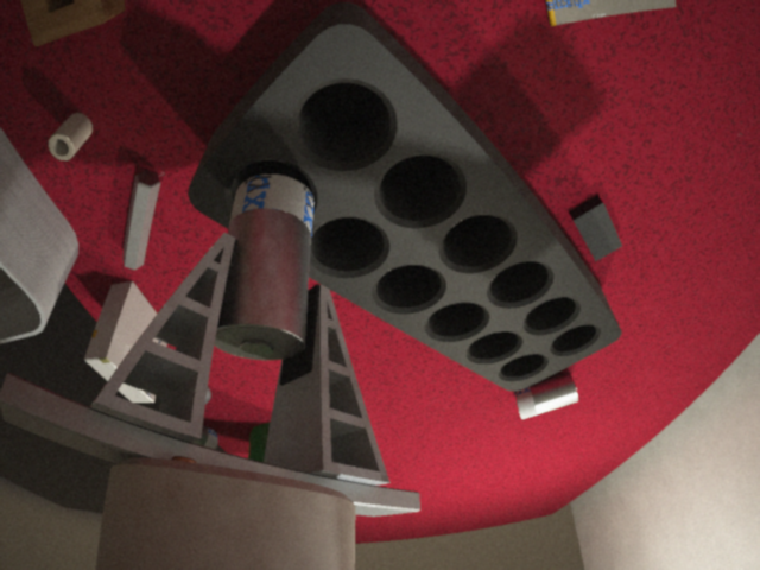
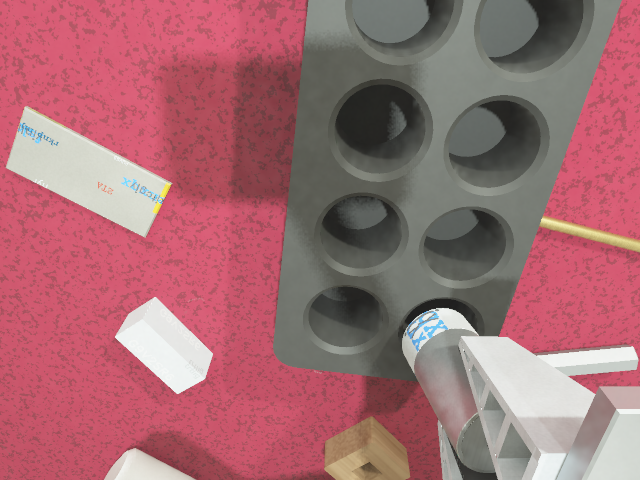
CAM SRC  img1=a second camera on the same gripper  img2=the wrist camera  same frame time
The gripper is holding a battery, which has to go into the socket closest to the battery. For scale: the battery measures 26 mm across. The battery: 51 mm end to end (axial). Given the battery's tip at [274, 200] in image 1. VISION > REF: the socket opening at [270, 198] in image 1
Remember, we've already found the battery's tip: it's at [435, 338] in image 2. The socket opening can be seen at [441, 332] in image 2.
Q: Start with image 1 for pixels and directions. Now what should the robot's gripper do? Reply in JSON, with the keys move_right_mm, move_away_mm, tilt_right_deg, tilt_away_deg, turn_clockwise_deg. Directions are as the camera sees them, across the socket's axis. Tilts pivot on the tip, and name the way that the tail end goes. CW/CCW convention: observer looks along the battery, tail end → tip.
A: {"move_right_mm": -1.4, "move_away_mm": 2.4, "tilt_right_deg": -1, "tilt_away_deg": -12, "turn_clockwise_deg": 0}
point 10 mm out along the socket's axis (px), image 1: [267, 216]
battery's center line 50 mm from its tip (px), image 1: [257, 345]
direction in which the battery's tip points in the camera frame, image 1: [-0.03, -0.87, 0.49]
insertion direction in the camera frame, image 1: [-0.08, -0.75, 0.66]
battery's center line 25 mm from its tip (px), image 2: [464, 381]
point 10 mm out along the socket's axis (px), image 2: [446, 350]
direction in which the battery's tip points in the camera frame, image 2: [-0.16, -0.38, 0.91]
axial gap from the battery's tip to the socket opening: 4.2 mm
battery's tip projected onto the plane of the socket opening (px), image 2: [433, 331]
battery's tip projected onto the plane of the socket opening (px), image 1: [275, 193]
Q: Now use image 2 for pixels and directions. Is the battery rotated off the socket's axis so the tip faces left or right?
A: left
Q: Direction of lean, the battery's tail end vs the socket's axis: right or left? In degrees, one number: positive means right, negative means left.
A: 12
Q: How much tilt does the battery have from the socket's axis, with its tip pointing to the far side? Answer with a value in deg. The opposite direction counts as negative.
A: 2
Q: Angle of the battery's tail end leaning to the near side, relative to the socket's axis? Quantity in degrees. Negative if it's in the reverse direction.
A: 2
